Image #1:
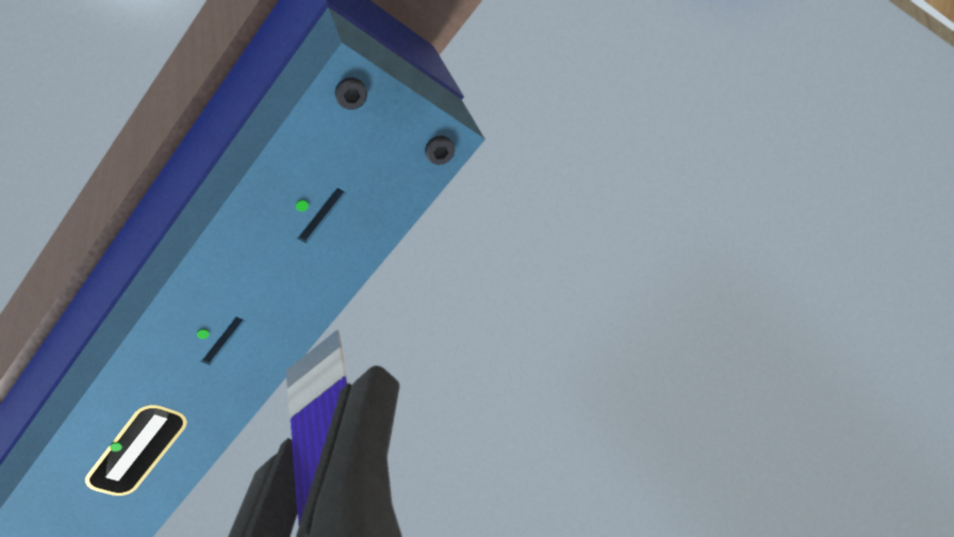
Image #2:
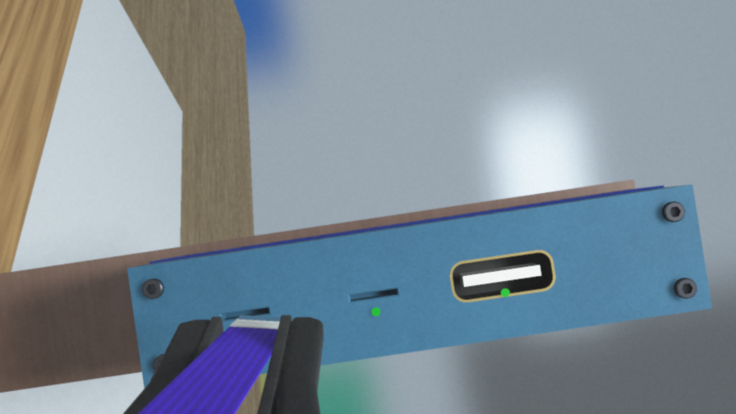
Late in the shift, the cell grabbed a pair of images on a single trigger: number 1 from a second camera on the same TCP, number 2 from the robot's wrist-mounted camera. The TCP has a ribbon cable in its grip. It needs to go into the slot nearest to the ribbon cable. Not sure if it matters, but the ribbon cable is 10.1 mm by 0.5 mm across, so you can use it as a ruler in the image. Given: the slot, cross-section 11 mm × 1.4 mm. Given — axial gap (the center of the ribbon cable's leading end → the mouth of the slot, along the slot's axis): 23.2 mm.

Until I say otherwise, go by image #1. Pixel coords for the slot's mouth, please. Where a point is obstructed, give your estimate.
[321, 215]
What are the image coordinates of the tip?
[312, 351]
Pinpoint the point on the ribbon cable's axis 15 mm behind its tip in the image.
[321, 424]
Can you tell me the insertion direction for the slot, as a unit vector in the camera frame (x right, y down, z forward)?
[-0.27, -0.58, 0.77]
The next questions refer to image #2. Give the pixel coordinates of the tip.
[266, 317]
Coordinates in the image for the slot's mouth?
[245, 314]
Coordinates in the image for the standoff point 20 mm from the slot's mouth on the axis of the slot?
[224, 329]
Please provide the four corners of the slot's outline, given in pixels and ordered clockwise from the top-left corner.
[221, 314], [268, 307], [269, 313], [221, 320]
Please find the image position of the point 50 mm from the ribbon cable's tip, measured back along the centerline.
[196, 402]
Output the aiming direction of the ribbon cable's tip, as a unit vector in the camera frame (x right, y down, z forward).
[0.01, -0.03, 1.00]
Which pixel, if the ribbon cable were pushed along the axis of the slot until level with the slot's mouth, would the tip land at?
[284, 302]
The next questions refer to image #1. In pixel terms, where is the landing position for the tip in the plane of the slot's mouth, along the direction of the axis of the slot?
[296, 260]
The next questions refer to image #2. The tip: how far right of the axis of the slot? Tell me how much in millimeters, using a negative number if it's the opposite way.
9.1
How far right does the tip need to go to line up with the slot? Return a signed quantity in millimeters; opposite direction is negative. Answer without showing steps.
-9.1
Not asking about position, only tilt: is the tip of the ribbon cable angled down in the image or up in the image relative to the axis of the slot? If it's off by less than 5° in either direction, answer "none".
none
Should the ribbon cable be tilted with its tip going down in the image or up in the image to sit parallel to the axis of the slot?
Down
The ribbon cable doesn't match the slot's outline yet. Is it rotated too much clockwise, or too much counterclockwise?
It's rotated too much clockwise.
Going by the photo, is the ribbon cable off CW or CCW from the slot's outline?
It's off 12° CW.
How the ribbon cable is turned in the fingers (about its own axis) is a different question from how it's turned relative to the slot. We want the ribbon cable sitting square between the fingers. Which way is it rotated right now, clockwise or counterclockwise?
Right now it's rotated clockwise, by 5°.
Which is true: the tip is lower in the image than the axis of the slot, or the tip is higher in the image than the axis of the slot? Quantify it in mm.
Higher, 2.8 mm
